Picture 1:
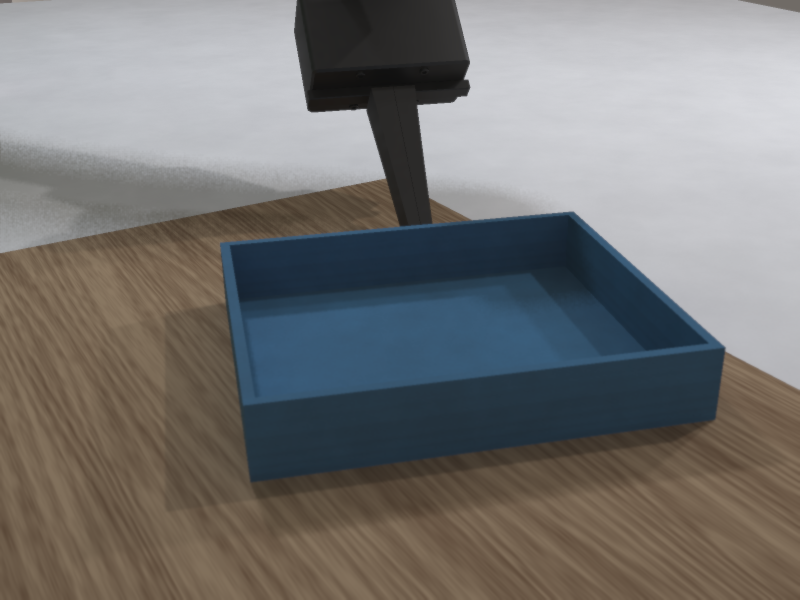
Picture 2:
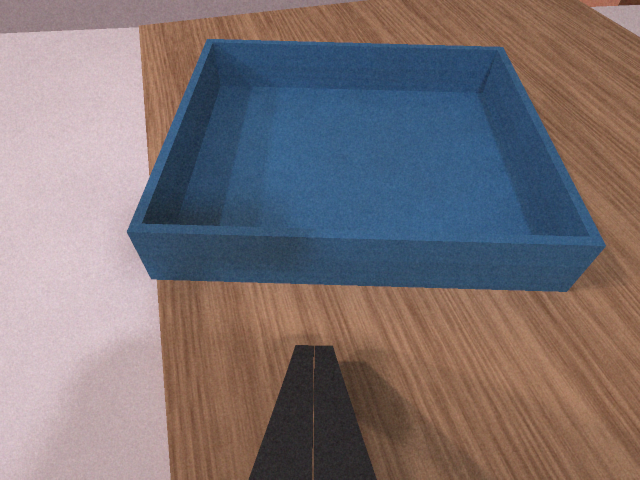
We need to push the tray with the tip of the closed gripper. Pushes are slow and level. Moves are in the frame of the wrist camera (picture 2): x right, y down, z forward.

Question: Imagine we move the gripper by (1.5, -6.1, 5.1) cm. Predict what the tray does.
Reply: It slides along with almost no turn.
